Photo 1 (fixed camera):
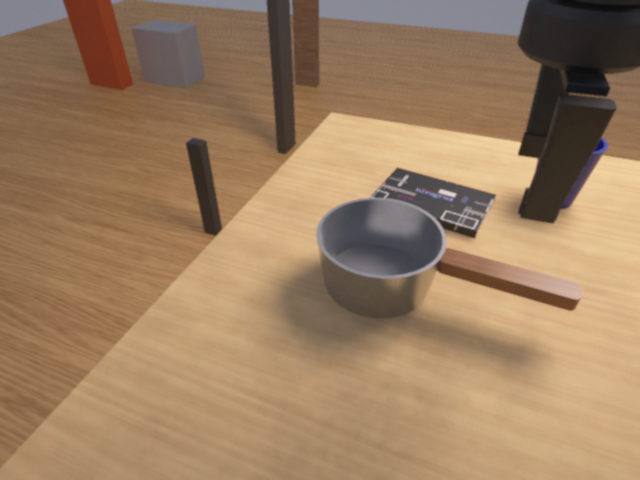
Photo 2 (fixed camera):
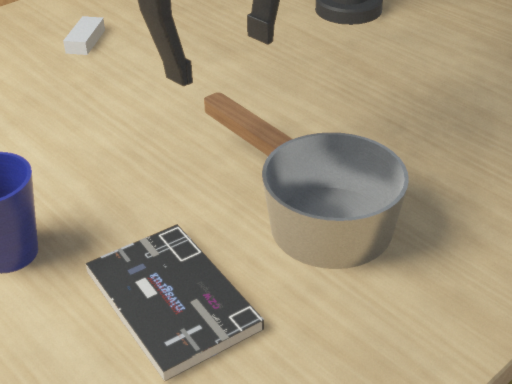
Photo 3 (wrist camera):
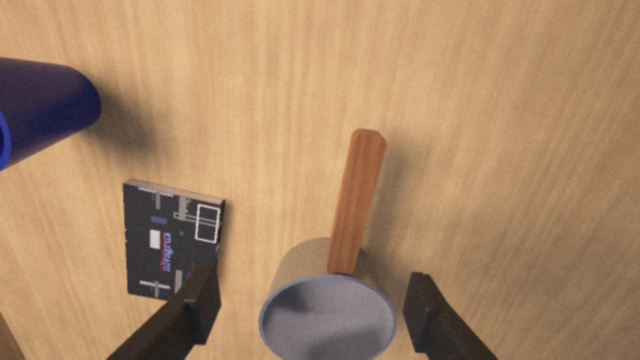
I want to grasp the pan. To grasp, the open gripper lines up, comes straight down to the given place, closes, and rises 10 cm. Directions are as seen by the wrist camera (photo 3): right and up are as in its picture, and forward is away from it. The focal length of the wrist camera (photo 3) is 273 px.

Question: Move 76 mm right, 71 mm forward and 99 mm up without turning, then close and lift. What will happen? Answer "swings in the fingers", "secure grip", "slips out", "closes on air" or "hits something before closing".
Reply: hits something before closing

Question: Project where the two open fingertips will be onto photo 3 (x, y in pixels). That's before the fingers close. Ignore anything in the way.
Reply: (358, 113) and (478, 118)

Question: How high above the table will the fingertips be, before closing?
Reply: 25 mm

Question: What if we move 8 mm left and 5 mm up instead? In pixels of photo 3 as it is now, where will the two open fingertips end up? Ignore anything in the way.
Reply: (202, 274) and (389, 282)

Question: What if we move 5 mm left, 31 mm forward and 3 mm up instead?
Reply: (230, 258) and (381, 264)

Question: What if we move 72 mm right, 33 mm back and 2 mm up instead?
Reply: (389, 315) and (638, 324)

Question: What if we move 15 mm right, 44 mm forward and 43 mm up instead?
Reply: (269, 191) and (408, 196)
